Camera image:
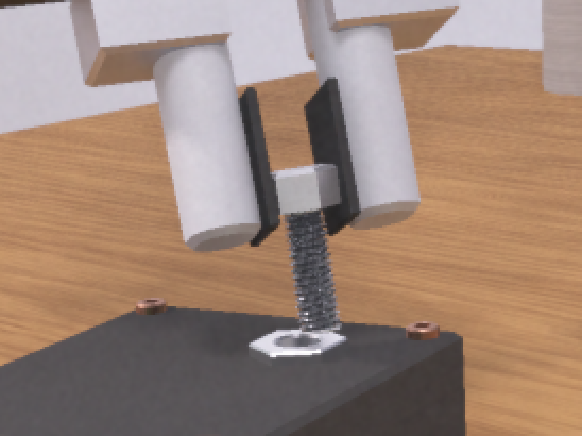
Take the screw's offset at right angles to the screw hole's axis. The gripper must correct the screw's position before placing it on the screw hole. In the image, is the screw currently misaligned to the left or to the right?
To the right
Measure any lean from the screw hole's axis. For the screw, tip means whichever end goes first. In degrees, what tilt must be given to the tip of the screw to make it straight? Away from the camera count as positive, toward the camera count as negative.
+7.7°
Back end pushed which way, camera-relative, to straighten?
Toward the camera.
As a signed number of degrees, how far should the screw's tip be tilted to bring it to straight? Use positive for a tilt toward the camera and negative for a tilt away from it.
-7.7°
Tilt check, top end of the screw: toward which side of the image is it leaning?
Left
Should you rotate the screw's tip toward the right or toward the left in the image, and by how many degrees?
Toward the left, 4.7°
